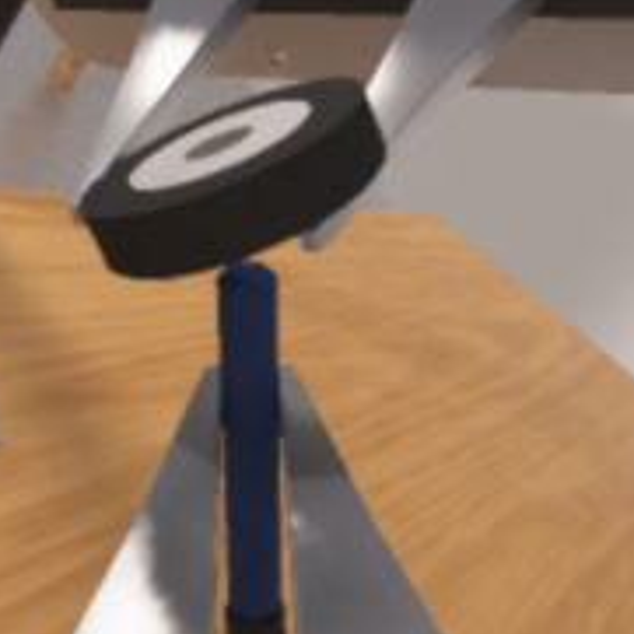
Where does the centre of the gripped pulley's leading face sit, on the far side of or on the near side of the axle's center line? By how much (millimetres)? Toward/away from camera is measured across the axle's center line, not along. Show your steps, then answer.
Leading end at x=244, y=205, axle at x=246, y=268
Gap along the axis ≈ 8.7 mm
Pushed straight on, it lands at x=246, y=263
Its miss has a component of 4.7 px to the far side
Scale that way ≈ 2.55 px/mm
Offset = 4.7 / 2.55 = 1.8 mm
So: Far side, 1.8 mm
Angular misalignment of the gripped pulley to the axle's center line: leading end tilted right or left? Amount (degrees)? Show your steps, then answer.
Leading end at x=244, y=205
10 mm back along its center line: x=217, y=141
If it were straight, that would be at x=242, y=135
The difference has a component of 25.7 px left
At about 7.32 px/mm, that's 25.7 / 7.32 = 3.5 mm
Its rear end leans asin(3.5 / 10) = 20° that way, so its leading end points right
So: Right, 20 degrees
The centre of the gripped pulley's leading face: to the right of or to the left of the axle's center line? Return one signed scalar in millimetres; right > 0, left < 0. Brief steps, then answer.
Leading end at x=244, y=205, axle at x=246, y=268
Gap along the axis ≈ 8.7 mm
Pushed straight on, it lands at x=246, y=263
Its miss has a component of 0.6 px left
Scale that way ≈ 7.03 px/mm
Offset = 0.6 / 7.03 = 0.1 mm
So: -0.1
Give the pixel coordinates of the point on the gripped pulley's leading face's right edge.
x=387, y=150
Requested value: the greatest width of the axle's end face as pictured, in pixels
42 px
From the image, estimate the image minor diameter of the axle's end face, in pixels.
15 px
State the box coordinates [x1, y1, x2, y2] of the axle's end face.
[225, 260, 267, 276]
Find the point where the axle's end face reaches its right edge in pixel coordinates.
x=267, y=267
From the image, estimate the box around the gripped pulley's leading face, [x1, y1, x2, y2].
[107, 138, 389, 283]
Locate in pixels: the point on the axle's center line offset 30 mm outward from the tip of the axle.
x=241, y=54
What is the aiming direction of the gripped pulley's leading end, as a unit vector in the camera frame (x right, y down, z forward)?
[0.38, 0.86, 0.33]
